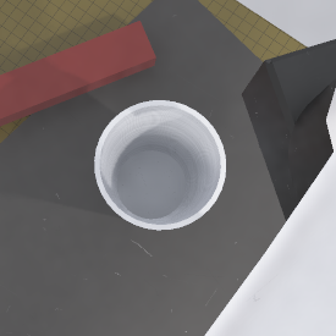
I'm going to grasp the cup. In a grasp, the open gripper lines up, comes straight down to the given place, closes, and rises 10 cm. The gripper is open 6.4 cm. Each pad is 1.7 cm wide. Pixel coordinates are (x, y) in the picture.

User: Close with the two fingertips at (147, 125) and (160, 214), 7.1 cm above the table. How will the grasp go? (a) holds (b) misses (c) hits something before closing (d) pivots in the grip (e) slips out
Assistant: c
